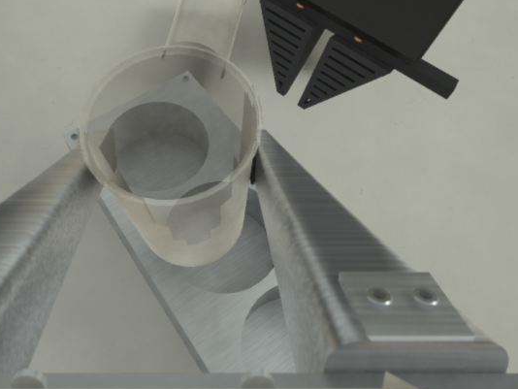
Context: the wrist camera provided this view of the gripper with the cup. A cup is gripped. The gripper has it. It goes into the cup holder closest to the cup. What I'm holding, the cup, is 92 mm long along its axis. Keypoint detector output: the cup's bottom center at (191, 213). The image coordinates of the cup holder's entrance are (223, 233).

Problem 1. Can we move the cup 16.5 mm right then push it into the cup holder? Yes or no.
No. Tilt the cup's tail end 3° right and 4° to the far side, pivoting on its bottom. Then make that move, and slide it straight in.
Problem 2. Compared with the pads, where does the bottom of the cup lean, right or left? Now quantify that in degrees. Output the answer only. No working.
Right, 3°
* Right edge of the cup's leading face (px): (243, 214)
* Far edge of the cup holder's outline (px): (223, 181)
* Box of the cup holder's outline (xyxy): [164, 181, 282, 293]
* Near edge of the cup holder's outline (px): (222, 293)
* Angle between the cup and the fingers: 49°
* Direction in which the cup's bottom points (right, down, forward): [0.05, 0.45, 0.89]
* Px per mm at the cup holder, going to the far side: 1.7
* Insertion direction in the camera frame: [0.00, 0.52, 0.85]
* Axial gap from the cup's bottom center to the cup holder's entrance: 27.2 mm
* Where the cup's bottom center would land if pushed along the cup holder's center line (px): (192, 233)
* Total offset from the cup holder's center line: 16.5 mm
